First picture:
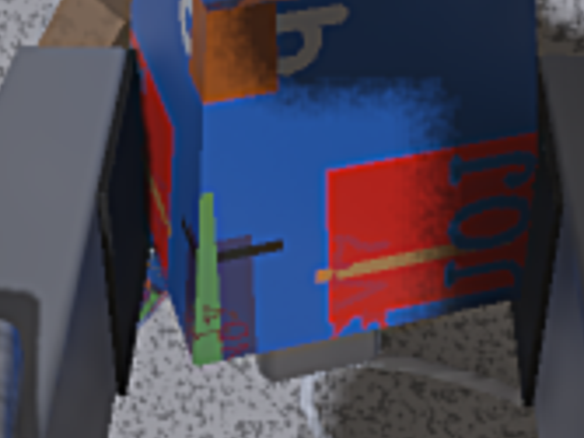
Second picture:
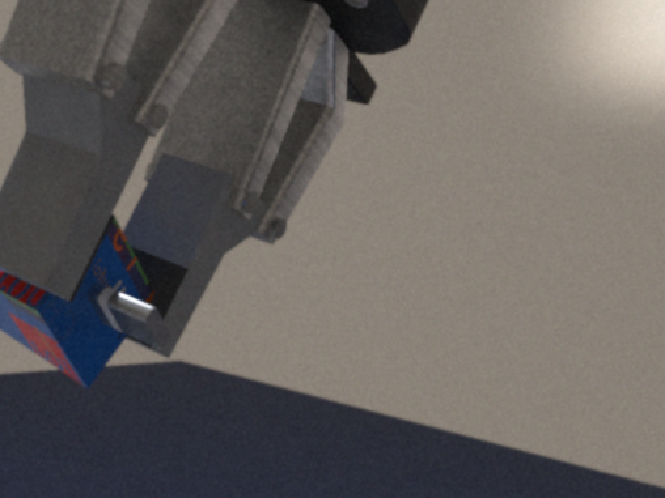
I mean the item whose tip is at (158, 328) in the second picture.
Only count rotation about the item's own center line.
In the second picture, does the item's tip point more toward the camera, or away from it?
toward
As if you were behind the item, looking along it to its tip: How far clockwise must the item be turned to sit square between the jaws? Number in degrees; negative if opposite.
18.9
